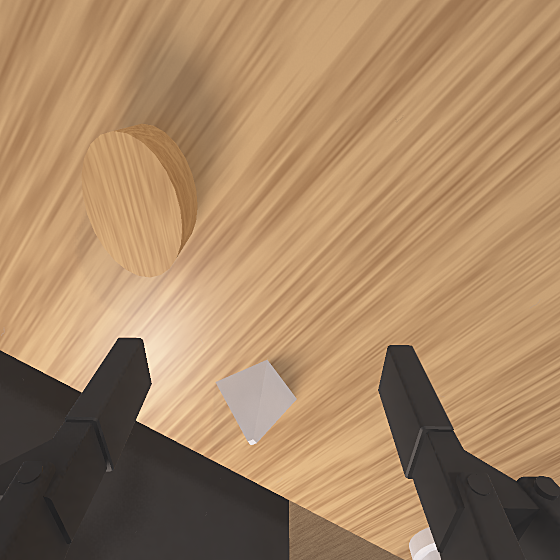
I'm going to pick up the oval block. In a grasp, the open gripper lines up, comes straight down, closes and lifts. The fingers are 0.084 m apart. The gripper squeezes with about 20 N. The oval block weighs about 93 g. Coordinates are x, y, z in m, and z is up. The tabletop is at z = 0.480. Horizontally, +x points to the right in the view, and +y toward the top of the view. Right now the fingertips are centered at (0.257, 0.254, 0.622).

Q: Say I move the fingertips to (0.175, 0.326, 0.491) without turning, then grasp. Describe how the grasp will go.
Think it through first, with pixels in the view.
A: Open fingertips: (63, 115) and (206, 120)
Their height above the table: 0.011 m
Way in: clear.
The fingers overlap it by 0.031 m from their tips.
They meet a corner or a slope.
That's too steep for friction to hold.
Answer: It slips out as the fingers close.
